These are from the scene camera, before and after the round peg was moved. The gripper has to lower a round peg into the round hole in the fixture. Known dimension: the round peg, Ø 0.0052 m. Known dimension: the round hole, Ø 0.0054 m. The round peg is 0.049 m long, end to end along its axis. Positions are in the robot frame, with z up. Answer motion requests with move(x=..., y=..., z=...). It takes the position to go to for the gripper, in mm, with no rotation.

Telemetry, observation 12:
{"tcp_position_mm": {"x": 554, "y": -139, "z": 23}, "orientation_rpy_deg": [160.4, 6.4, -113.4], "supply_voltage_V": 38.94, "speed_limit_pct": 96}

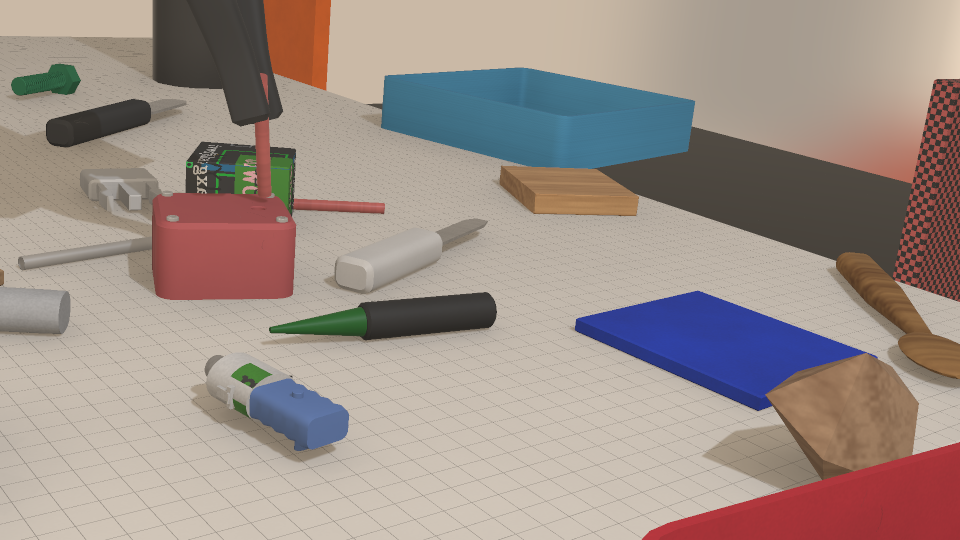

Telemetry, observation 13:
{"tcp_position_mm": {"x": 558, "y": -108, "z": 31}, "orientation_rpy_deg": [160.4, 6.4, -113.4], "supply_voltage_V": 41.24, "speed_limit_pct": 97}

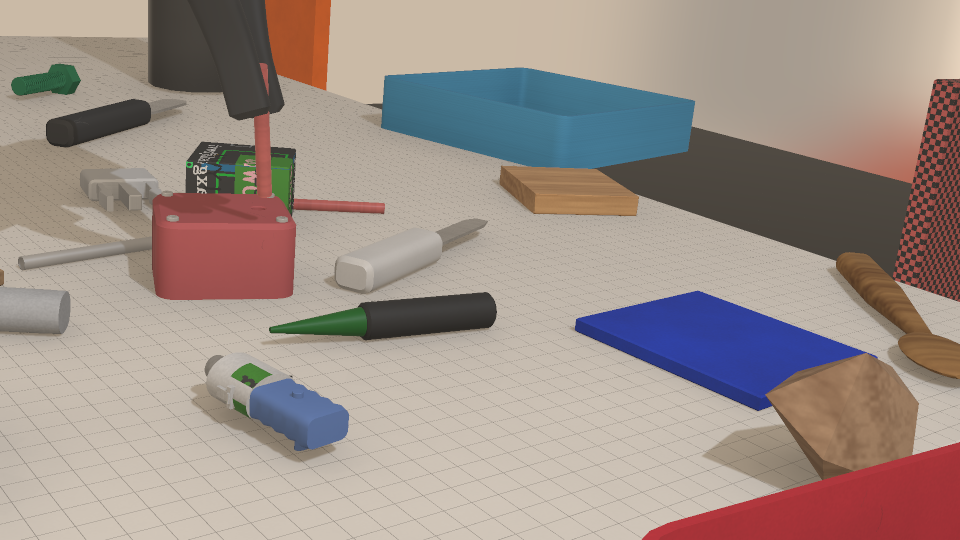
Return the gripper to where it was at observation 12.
move(x=554, y=-139, z=23)
